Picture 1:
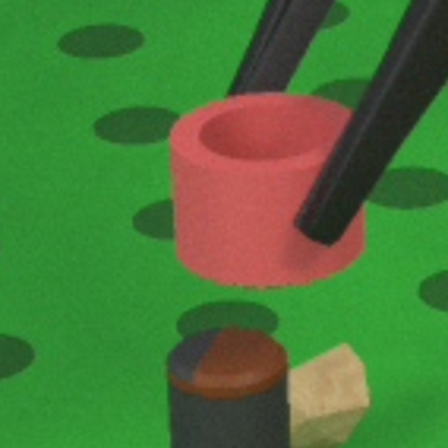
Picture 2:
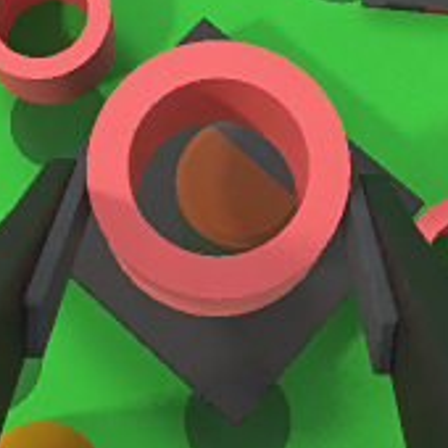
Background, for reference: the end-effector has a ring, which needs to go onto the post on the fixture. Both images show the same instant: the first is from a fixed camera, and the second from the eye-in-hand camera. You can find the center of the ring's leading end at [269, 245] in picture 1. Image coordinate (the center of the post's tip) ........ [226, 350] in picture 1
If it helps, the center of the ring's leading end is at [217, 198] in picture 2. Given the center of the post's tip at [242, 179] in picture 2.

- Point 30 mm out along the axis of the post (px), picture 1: [218, 188]
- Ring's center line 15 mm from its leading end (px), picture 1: [266, 161]
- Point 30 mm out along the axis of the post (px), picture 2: [249, 129]
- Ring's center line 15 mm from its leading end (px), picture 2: [218, 174]
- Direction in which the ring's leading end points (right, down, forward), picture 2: [-0.03, 0.32, 0.95]
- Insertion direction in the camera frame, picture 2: [-0.03, 0.32, 0.95]
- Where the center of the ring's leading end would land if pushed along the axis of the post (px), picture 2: [215, 224]
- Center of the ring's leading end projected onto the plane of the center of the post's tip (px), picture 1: [274, 350]
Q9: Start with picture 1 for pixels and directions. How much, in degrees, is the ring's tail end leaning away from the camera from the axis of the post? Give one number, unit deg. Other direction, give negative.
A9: 0.0
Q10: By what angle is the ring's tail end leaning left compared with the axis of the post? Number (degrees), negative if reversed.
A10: 0.0
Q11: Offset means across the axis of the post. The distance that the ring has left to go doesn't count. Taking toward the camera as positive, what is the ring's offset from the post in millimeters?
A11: 0.9 mm
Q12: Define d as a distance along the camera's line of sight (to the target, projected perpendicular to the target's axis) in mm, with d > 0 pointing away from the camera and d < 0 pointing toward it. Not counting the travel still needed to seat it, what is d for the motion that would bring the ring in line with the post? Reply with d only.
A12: 0.9
